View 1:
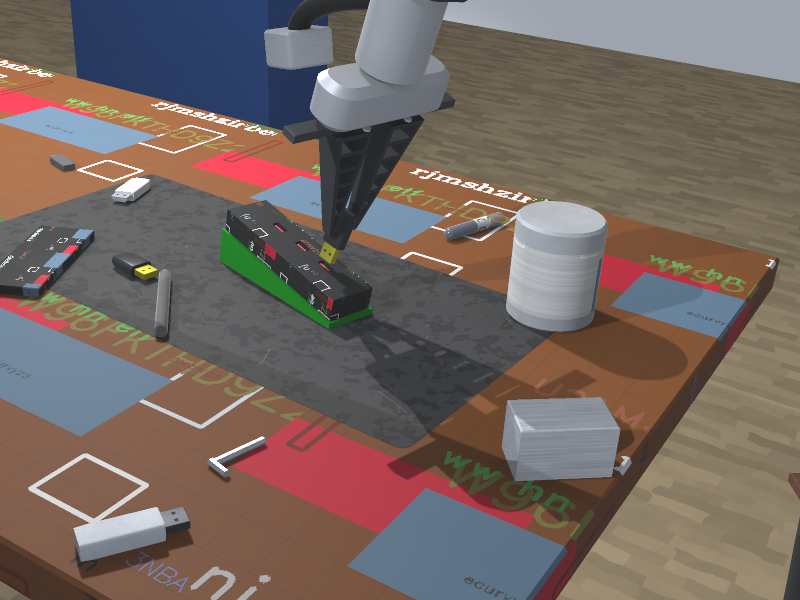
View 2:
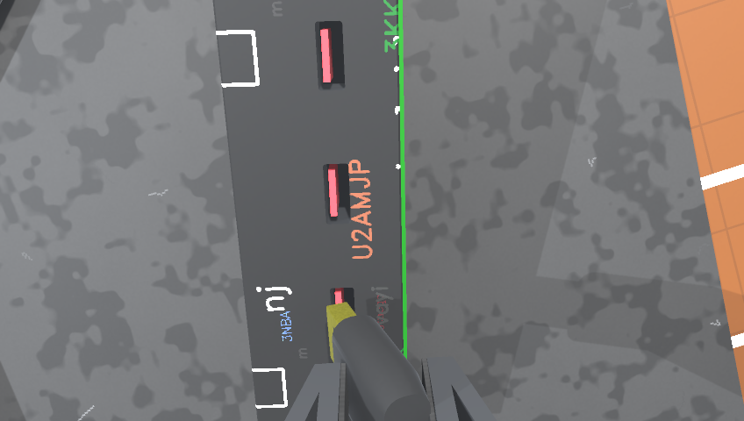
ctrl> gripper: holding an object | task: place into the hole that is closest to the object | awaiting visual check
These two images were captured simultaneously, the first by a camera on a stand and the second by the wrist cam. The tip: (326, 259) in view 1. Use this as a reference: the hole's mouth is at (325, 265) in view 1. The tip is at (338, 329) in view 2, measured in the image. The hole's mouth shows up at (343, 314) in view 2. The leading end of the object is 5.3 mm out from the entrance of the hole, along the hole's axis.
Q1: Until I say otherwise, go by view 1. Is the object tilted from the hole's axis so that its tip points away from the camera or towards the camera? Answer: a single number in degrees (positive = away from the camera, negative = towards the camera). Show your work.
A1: If it were straight, the object would be seen about 57° from end-on
It's seen about 72° from end-on
Its back end leans 72 - 57 = 15° away from the camera, so its tip points towards the camera
=> -15
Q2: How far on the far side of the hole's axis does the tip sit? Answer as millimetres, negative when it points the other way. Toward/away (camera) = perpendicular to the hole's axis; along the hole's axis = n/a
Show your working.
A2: View 1: tip at (326, 259), hole at (325, 265)
View 2: tip at (338, 329), hole at (343, 314)
Let g be the gap along the axis, d the offset away from view 1's camera, and s the offset to the right in view 1
s ≈ -0.1 mm
In view 1 it looks 3.8 mm out along the axis: 0.84 g + 0.55 d = 3.8
In view 2 it looks 3.2 mm out along the axis: 0.47 g - 0.71 d + 0.53 s = 3.2
Solving: g = 5.2 mm, d = -1.1 mm
=> -1.1
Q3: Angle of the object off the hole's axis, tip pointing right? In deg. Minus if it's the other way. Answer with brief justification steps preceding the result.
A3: Tip at (326, 259)
30 mm back along its center line: (343, 220)
If it were straight, that would be at (332, 222)
The difference has a component of 9.9 px right
At about 1.51 px/mm, that's 9.9 / 1.51 = 6.6 mm
Its back end leans asin(6.6 / 30) = 13° that way, so its tip points left
=> -13
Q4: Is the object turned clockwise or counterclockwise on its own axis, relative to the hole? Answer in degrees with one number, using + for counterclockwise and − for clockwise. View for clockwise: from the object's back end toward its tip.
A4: +1
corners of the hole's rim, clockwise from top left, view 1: (317, 261), (323, 260), (334, 269), (328, 271)
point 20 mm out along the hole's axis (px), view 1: (329, 240)
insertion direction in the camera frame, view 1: [-0.18, 0.81, 0.56]
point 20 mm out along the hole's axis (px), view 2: (339, 366)
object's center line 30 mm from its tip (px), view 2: (391, 411)
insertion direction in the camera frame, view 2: [-0.02, -0.31, 0.95]
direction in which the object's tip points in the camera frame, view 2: [-0.34, -0.26, 0.90]
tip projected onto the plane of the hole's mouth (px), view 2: (339, 317)
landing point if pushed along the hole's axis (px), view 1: (325, 266)
